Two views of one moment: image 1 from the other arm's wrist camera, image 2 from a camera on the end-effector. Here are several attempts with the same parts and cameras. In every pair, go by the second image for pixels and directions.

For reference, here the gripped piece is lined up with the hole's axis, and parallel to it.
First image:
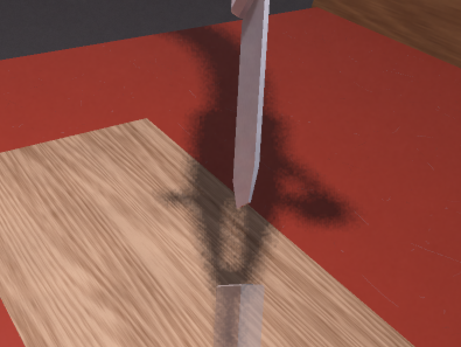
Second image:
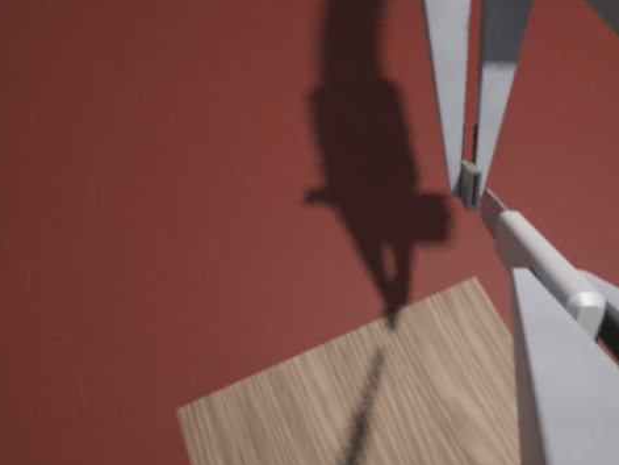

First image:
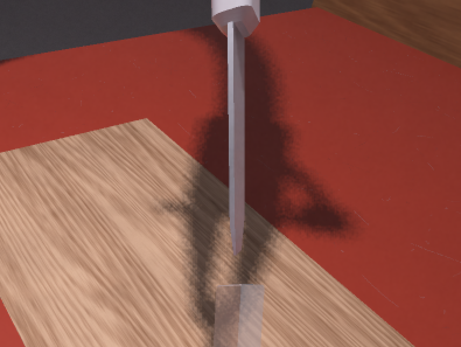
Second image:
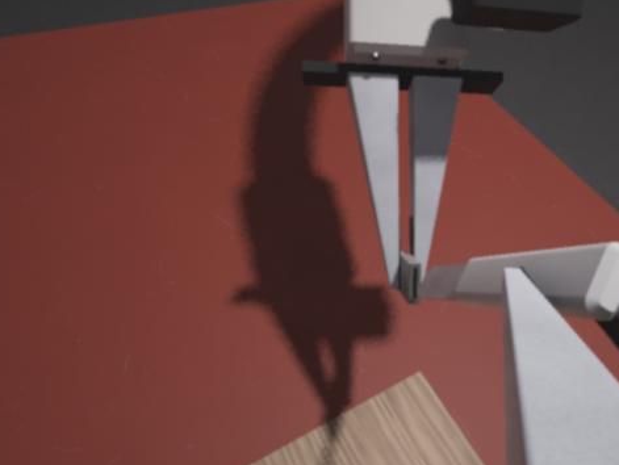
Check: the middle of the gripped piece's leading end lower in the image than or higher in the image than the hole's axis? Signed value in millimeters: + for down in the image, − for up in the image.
-2.4
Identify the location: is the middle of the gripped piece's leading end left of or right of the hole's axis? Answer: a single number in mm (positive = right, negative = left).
1.7
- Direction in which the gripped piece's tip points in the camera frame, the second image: [-0.29, 0.05, 0.96]

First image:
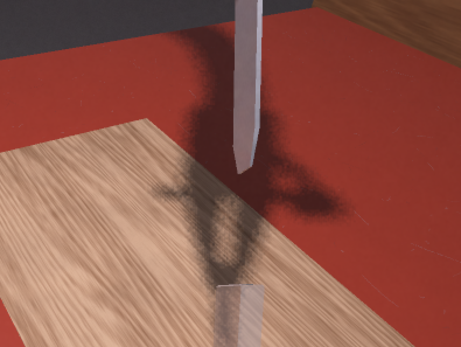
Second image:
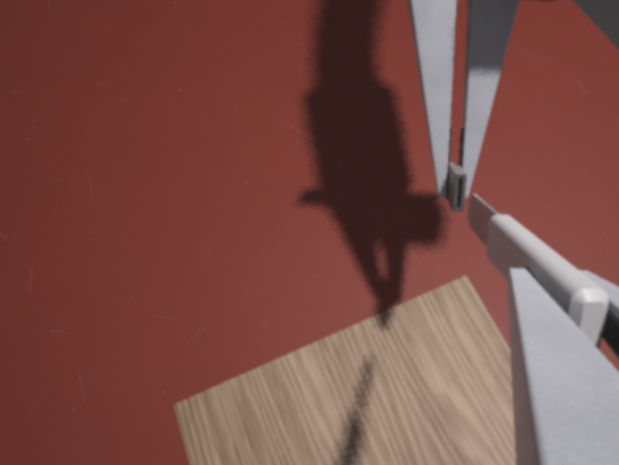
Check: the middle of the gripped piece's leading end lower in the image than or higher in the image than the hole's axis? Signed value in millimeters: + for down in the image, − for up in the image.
0.0
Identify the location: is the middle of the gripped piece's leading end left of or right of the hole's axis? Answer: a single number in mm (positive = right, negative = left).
0.2
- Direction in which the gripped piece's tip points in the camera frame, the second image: [-0.07, -0.31, 0.95]

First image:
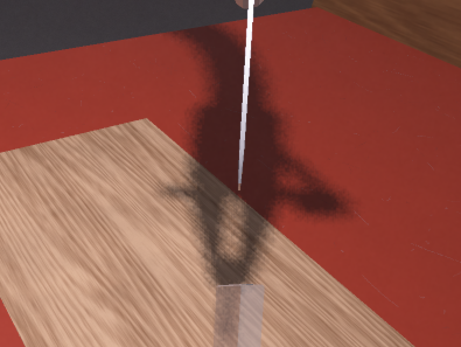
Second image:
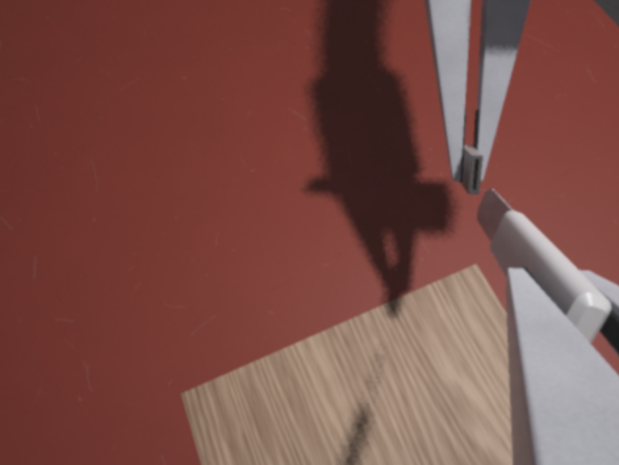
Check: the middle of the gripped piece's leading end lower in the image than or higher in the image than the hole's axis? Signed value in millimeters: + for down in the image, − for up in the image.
6.5
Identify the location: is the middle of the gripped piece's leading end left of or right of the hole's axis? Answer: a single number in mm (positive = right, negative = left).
-1.2
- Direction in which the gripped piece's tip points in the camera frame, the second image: [-0.01, -0.34, 0.94]
